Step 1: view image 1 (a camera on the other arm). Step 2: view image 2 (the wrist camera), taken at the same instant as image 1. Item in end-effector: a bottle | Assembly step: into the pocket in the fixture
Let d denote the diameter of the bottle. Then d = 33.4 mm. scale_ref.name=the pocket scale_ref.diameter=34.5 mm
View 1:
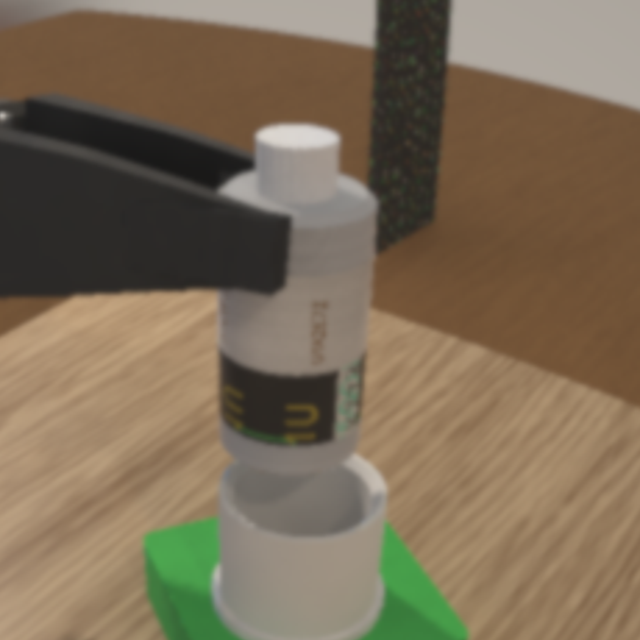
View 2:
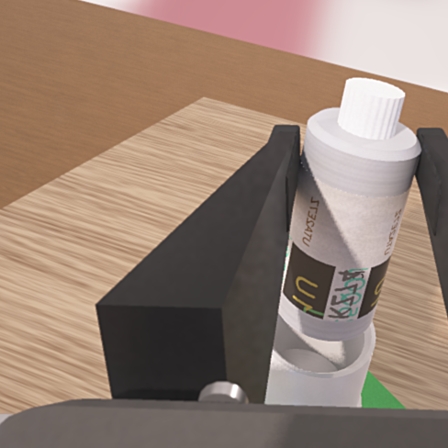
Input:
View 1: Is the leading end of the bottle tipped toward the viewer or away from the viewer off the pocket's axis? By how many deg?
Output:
0 degrees

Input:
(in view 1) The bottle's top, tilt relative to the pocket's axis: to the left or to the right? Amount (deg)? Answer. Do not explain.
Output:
0 degrees

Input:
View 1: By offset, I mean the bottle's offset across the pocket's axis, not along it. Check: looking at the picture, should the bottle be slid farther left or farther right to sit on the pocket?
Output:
Farther right

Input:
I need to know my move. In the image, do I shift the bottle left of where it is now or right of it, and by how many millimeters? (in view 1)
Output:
Right of it, 3.9 mm

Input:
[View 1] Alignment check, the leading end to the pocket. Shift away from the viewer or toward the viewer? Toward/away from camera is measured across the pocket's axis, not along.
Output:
toward

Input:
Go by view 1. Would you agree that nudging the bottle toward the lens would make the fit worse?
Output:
No
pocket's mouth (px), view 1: (303, 488)
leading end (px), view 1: (289, 441)
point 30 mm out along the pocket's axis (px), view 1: (308, 383)
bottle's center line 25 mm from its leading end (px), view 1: (292, 349)
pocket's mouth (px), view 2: (317, 323)
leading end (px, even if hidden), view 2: (323, 303)
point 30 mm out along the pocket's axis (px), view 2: (334, 251)
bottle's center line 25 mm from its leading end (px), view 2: (338, 240)
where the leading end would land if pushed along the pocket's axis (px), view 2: (315, 333)
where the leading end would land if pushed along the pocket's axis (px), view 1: (287, 483)

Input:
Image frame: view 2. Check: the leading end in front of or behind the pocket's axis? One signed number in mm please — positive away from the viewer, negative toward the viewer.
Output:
-4.2

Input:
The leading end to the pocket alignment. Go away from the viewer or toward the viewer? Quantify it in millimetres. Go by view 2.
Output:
4.2 mm away
